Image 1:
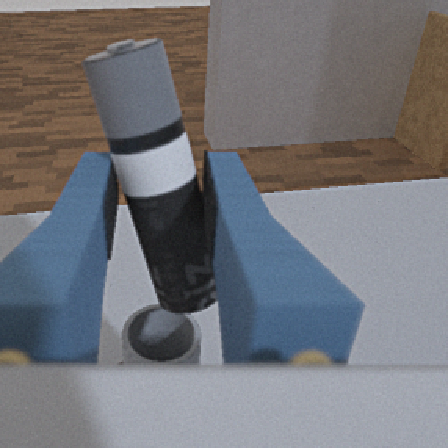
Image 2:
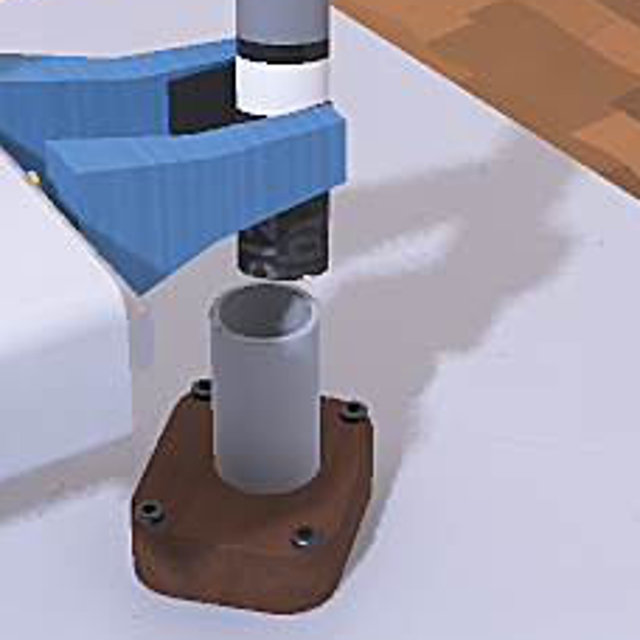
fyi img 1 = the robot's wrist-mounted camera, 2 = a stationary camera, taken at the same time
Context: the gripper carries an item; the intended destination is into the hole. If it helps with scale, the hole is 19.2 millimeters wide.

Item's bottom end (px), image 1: [191, 292]
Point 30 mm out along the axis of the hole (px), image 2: [262, 189]
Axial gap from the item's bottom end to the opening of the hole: 15.8 mm
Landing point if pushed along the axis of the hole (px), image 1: [189, 333]
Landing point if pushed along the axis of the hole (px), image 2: [283, 331]
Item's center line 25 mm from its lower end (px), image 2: [283, 146]
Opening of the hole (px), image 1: [161, 332]
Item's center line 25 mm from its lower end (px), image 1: [167, 210]
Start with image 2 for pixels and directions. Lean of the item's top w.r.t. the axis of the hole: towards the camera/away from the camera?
Away
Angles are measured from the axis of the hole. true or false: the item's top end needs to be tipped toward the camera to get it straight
true
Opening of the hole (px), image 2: [265, 311]
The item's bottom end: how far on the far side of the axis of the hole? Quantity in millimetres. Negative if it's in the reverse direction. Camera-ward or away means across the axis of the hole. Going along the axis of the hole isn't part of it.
-7.1
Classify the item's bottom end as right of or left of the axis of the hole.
Right
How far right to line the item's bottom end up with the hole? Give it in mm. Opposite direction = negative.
-3.8
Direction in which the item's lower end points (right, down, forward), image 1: [0.26, 0.90, 0.35]
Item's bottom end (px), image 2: [283, 267]
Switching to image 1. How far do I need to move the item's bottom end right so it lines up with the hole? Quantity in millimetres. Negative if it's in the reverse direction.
-8.0
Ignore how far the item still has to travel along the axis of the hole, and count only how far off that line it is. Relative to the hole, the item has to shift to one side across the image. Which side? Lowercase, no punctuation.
left
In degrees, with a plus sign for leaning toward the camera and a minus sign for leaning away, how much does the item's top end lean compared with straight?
-9°
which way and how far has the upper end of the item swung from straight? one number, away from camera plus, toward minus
+9°
